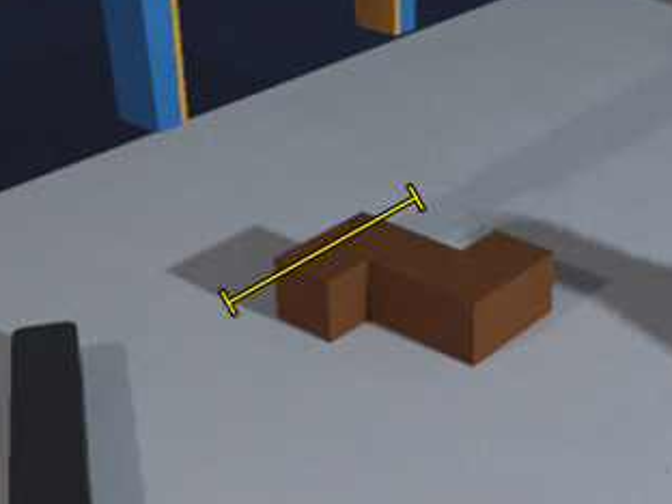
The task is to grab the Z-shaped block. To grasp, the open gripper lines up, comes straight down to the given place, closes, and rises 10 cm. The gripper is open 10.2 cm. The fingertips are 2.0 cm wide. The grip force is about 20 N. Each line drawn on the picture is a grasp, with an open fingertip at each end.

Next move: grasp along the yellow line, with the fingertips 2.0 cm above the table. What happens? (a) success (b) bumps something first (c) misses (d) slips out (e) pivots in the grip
a
